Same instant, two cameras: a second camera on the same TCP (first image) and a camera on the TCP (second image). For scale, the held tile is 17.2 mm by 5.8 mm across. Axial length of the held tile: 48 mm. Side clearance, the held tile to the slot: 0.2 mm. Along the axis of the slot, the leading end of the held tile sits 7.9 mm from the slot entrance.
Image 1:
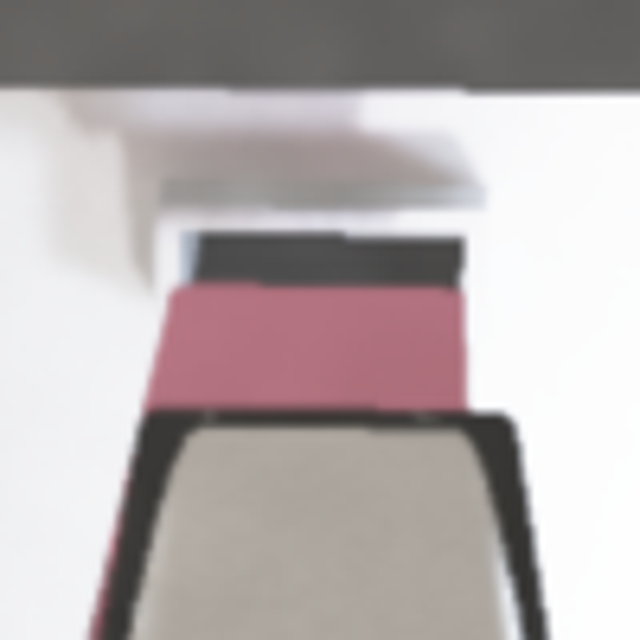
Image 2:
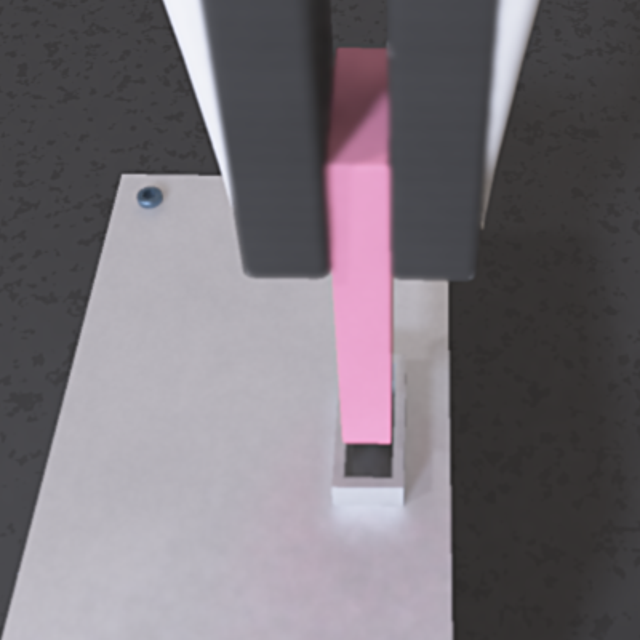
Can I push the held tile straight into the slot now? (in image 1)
Yes. It's lined up and straight, so push it straight in.
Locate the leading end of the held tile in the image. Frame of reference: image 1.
x=318, y=331
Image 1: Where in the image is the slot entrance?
x=322, y=278
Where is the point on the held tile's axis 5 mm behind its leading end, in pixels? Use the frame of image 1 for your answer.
x=314, y=367
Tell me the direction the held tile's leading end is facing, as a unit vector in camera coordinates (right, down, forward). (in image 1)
[0.04, -0.36, 0.93]
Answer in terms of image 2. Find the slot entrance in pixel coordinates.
x=370, y=418
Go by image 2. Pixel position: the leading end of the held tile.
x=369, y=384
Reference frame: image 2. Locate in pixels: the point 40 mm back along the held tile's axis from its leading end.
x=362, y=160
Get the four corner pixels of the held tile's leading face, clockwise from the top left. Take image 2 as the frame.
x=350, y=329, x=393, y=330, x=390, y=443, x=343, y=443
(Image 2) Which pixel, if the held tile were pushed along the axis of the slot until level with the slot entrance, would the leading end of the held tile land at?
x=370, y=417
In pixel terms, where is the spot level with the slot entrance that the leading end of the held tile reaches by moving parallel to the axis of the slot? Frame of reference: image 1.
x=322, y=278
